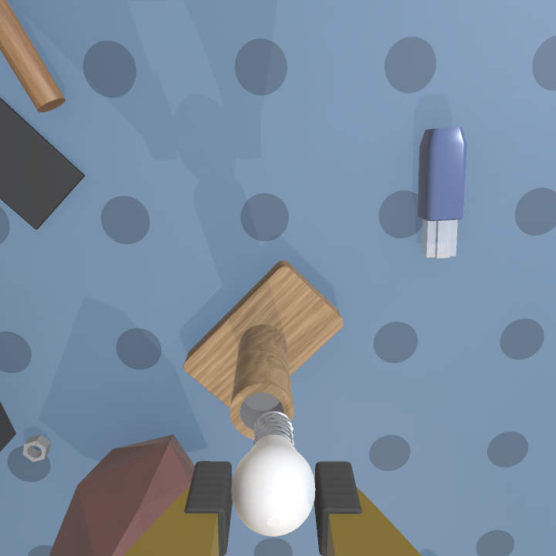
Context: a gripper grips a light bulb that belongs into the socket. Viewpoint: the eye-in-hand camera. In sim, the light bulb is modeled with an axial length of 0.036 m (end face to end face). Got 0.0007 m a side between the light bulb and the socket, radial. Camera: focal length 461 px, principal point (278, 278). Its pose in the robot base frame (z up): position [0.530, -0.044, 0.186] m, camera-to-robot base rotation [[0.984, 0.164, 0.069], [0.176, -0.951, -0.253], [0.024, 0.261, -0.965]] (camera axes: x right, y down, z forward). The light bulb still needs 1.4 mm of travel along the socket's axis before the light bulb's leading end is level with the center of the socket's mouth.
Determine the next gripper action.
Tilt the light bulb's back end 3° nearer to the camera, pivoting on its leading end. Shift the light bulb 4 mm to the left and 4 mm nearer to the camera. Then push it straight in.

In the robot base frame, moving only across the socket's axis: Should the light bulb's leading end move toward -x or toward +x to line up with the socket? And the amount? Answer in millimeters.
4 mm -x

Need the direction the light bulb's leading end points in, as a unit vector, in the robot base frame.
[0.01, 0.05, -1.00]

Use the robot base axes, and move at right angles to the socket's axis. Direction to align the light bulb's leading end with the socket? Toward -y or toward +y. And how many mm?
3 mm +y

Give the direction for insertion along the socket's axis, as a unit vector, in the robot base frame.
[0.00, 0.00, -1.00]
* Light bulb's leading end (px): (273, 426)
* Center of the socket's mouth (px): (261, 412)
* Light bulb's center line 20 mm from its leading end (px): (273, 473)
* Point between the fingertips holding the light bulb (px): (273, 482)
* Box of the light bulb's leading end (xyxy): [255, 410, 292, 442]
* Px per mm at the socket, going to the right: 3.3
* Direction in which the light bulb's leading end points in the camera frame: [-0.01, -0.31, 0.95]
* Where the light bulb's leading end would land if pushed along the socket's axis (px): (273, 424)
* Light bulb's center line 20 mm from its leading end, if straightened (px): (274, 470)
